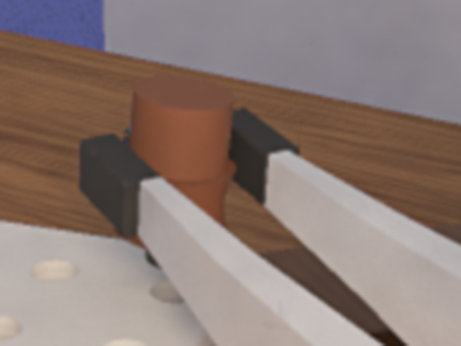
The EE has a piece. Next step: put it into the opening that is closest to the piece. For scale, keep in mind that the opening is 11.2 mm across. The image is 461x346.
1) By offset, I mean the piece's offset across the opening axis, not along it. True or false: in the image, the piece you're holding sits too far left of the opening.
True

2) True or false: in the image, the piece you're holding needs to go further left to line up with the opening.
False

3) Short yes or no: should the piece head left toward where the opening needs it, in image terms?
No

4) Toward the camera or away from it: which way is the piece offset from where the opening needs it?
Away

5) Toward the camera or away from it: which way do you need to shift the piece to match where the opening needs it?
Toward

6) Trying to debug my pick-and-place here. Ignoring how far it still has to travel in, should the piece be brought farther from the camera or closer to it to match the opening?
Closer

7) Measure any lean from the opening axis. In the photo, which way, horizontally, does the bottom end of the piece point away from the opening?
Left

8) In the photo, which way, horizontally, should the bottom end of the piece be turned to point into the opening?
Right
